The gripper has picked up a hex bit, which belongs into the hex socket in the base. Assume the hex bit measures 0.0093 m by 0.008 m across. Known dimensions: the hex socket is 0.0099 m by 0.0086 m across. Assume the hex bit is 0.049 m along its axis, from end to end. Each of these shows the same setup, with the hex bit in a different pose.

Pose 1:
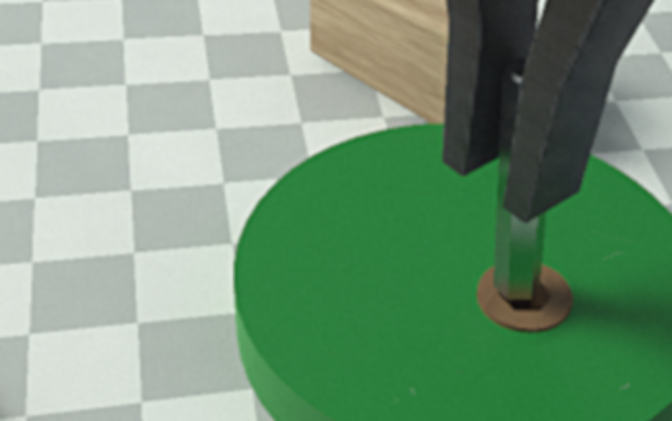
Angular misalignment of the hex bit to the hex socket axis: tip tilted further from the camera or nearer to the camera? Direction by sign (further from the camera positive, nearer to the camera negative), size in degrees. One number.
-3
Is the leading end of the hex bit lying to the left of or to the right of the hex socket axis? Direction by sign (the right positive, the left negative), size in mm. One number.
-2
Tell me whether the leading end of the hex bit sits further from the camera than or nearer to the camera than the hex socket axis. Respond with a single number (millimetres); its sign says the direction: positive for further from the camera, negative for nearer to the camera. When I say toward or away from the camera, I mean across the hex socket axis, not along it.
0

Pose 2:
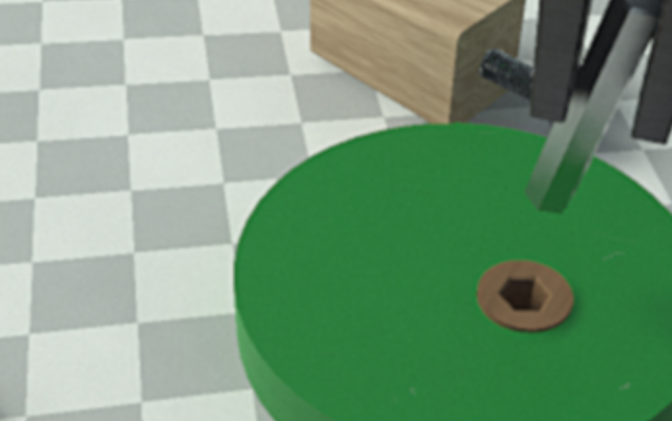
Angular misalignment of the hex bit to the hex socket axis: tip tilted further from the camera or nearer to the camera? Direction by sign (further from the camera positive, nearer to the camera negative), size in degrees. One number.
8
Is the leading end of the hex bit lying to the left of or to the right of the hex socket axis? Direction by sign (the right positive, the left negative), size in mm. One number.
1
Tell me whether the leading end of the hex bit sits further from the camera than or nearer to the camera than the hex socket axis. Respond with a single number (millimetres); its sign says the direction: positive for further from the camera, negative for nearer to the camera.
4

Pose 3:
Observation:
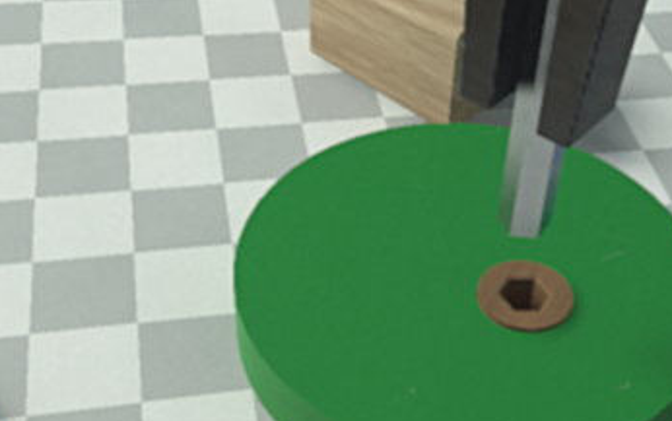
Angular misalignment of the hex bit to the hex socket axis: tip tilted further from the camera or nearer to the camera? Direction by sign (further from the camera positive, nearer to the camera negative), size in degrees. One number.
0
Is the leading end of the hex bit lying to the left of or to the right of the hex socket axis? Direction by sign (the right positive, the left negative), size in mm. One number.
-3
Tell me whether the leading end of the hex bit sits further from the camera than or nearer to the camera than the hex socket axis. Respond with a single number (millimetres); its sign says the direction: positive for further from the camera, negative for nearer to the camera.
-9

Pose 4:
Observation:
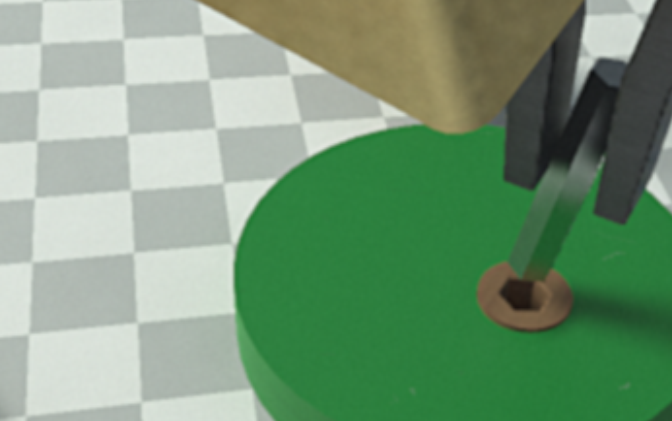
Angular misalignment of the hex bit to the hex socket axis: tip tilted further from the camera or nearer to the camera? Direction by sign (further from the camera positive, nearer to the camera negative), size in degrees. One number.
3
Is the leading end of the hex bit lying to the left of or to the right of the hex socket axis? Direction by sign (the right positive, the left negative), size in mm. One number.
0
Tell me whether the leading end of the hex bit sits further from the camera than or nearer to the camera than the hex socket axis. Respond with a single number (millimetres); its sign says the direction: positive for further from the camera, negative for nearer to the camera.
1

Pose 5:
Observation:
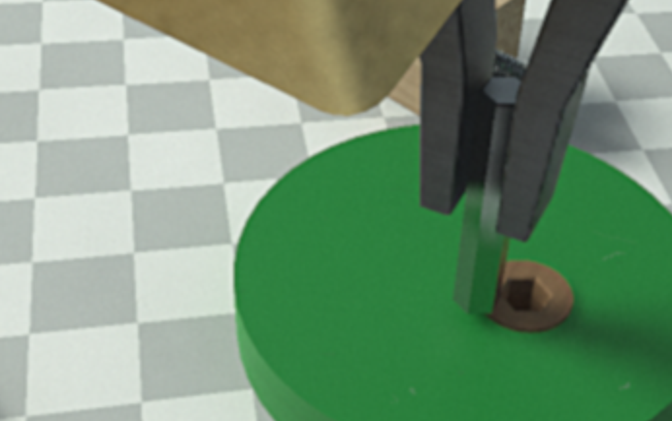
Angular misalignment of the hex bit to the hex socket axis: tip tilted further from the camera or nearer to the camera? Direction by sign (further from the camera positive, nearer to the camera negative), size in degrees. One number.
0
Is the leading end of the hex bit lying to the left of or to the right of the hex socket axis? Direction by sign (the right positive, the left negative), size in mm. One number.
-9
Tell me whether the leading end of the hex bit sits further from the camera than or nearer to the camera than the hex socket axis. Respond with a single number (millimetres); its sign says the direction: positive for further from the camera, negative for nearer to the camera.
-5

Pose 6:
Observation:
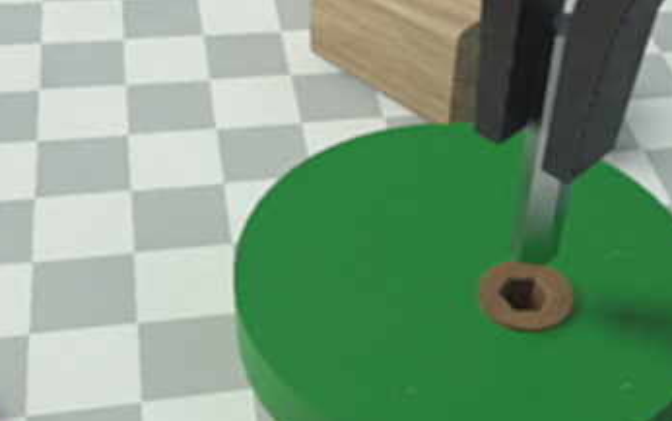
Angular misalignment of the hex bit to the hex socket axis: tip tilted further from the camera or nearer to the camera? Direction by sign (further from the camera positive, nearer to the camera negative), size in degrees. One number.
-2
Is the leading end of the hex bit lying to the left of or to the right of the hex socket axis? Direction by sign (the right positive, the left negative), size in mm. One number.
0
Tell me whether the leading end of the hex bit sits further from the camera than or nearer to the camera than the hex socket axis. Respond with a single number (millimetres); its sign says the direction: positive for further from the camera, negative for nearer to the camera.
0

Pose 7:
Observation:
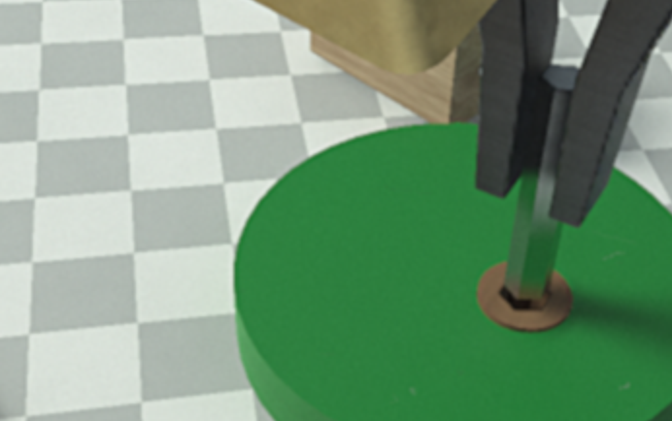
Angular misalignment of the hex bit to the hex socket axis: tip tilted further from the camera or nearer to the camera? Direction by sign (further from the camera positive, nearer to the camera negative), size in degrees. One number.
0
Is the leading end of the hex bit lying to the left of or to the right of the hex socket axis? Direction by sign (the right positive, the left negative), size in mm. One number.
0
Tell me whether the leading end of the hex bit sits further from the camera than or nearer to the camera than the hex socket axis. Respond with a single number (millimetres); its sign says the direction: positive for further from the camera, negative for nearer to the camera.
0

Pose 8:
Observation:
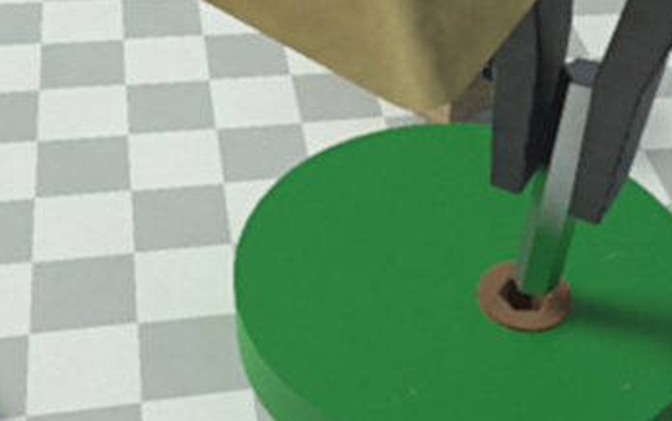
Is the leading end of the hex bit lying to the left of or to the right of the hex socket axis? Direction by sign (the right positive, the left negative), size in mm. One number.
1
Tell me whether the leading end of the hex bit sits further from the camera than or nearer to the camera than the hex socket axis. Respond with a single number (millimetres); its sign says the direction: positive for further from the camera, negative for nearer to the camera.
-1
